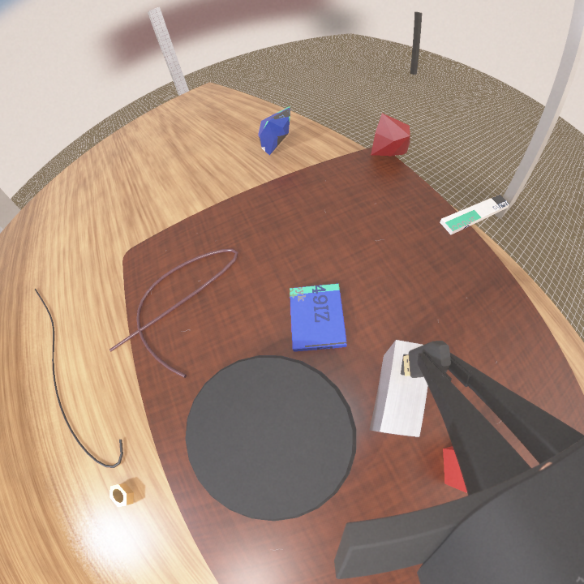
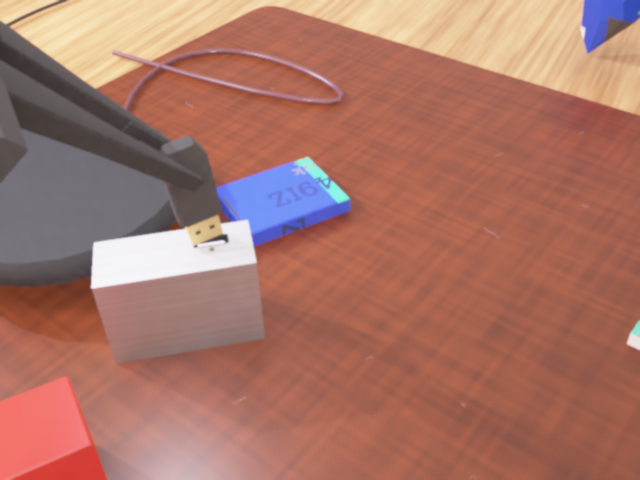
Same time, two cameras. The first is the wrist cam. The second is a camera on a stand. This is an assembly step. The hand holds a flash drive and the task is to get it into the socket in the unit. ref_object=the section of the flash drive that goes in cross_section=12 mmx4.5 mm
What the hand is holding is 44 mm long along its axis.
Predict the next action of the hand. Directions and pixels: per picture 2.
Tilt the flash drive's back end 5° right and 8° away from the camera, pivoting on its leading end. Twist it 15° clockwise, as seen from its back end. Move the flash drive 1.3 mm right. Then slide it straight in.
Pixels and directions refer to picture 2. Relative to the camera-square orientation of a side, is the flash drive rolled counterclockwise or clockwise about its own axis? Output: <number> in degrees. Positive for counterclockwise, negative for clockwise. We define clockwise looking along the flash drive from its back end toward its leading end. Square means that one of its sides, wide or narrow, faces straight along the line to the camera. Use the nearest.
8
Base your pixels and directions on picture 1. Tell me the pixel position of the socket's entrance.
[406, 364]
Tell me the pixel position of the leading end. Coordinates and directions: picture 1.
[407, 366]
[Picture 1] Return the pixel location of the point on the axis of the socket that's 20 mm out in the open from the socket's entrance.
[416, 356]
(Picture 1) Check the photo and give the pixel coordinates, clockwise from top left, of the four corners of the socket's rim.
[403, 354], [411, 355], [408, 375], [400, 374]
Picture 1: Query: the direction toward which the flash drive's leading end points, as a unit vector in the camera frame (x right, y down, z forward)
[0.00, 0.35, 0.94]
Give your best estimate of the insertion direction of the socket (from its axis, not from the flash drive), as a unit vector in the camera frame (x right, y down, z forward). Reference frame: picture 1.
[0.12, 0.46, 0.88]
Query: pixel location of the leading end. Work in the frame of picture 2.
[206, 236]
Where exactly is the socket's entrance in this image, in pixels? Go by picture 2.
[210, 240]
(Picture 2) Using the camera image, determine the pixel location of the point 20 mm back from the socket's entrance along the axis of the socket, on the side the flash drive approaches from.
[203, 196]
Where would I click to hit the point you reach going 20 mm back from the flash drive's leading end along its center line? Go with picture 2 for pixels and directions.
[194, 197]
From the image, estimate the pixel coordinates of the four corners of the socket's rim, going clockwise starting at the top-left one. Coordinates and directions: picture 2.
[193, 238], [226, 233], [228, 242], [194, 247]
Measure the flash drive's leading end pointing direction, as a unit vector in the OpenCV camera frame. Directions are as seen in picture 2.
[0.09, 0.65, 0.76]
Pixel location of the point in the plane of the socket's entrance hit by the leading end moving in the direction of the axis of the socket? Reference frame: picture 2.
[207, 241]
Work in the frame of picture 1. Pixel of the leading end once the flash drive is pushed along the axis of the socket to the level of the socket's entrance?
[406, 366]
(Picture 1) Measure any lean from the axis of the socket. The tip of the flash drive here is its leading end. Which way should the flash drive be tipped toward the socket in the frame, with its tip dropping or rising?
dropping
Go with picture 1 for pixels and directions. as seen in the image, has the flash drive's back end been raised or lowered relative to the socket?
it's been lowered.
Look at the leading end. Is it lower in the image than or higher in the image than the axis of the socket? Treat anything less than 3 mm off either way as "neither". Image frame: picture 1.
neither
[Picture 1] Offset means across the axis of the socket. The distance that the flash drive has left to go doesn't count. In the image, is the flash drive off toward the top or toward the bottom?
Bottom
